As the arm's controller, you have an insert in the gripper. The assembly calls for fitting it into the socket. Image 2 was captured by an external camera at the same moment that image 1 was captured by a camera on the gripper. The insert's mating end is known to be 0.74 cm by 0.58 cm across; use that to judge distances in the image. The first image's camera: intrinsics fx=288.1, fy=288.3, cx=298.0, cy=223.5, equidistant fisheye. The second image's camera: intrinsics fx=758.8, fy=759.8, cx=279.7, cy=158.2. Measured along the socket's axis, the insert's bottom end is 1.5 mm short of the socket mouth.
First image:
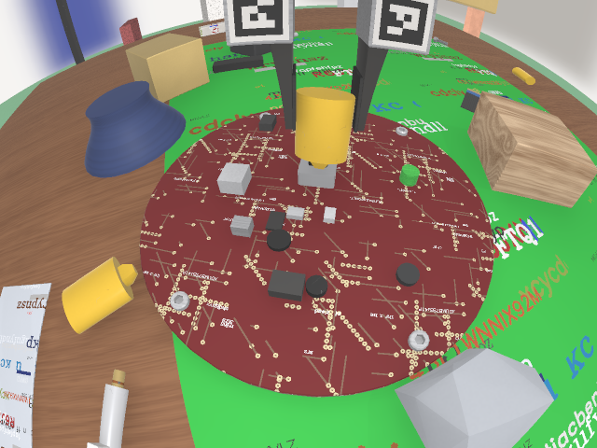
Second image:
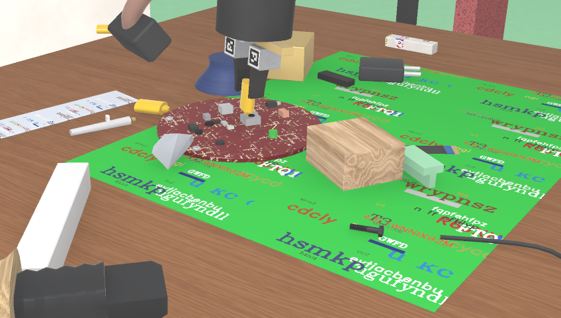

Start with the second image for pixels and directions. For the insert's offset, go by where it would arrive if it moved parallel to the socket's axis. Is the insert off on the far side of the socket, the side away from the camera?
No
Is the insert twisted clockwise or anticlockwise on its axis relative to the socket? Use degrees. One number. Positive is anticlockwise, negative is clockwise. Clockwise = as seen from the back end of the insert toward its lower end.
-2
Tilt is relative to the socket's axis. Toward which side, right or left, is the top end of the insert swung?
right
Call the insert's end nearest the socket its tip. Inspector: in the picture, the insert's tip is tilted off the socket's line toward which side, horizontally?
Left
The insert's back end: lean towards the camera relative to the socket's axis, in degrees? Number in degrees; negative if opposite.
0
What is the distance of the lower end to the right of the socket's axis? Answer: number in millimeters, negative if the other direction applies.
-4
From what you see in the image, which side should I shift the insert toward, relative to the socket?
The right
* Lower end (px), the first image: (319, 167)
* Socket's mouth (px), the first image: (318, 162)
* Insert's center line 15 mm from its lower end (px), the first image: (322, 130)
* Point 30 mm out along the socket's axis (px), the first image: (320, 90)
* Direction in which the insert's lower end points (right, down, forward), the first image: [-0.03, 0.68, 0.73]
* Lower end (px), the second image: (246, 114)
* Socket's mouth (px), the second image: (250, 115)
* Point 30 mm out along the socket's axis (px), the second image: (250, 80)
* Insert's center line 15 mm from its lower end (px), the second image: (247, 97)
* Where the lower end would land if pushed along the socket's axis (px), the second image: (246, 116)
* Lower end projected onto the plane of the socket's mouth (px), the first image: (319, 170)
